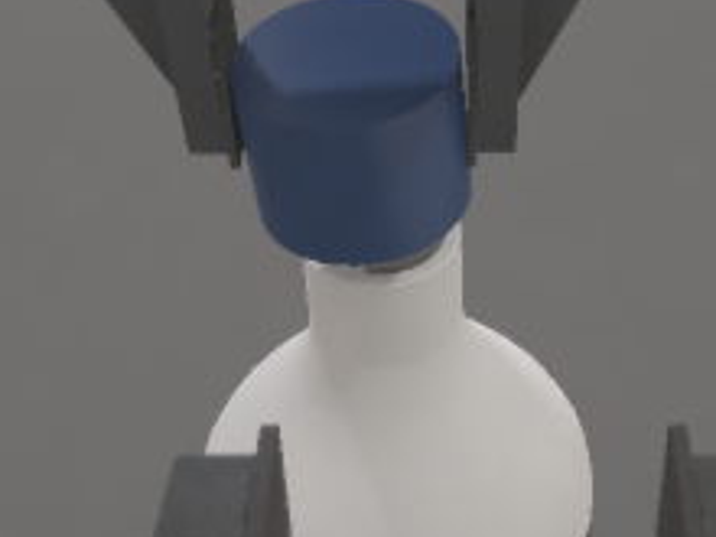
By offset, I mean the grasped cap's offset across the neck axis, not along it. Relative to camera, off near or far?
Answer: Near

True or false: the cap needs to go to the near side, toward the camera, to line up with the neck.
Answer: False

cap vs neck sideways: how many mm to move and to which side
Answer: 2 mm, right

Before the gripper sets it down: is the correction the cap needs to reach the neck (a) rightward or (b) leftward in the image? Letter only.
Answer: a

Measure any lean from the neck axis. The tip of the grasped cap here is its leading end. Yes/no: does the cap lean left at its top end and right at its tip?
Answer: yes

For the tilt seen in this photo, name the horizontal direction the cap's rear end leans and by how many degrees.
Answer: Left, 3°

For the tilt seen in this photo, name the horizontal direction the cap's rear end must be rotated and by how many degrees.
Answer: Right, 3°
